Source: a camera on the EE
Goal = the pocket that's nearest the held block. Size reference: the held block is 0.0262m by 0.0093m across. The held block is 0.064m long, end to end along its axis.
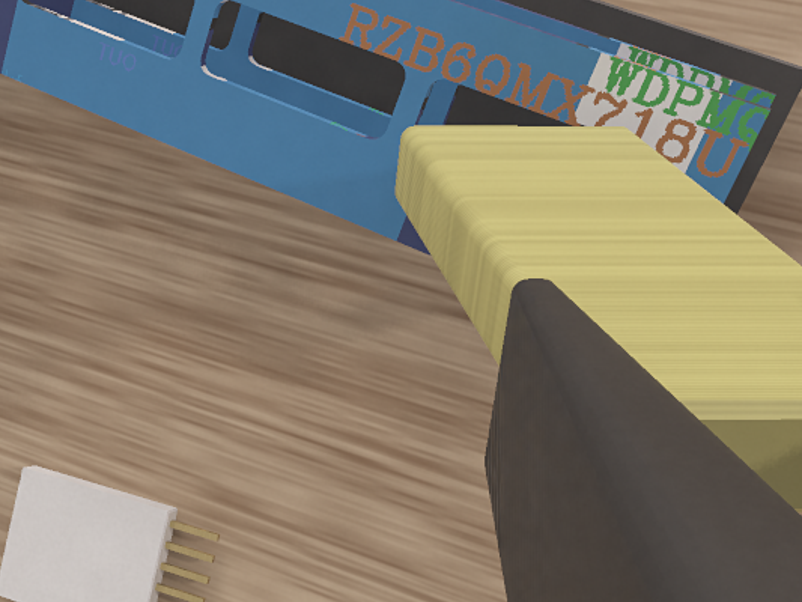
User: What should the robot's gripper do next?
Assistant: Tilt the held block's back end 29° to the left and 9° toward the top of the picture, pivoting on its tip. Roll it 14° clockwise, as seen from its back end. Then push it straight in.
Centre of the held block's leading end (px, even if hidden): [509, 162]
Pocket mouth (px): [523, 154]
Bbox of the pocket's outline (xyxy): [403, 74, 654, 236]
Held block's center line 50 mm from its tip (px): [695, 367]
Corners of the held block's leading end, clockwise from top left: [407, 131], [619, 131], [608, 192], [401, 192]
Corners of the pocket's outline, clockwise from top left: [433, 74], [654, 155], [615, 236], [403, 152]
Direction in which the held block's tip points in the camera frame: [-0.01, -0.44, 0.90]
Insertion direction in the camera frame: [0.48, -0.26, 0.84]
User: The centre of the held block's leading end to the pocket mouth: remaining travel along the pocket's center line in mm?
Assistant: Can't tell exactly when looking along the axis: roughly 0 to 16 mm. A side view would help.
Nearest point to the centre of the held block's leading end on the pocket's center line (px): [508, 164]
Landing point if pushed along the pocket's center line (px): [524, 152]
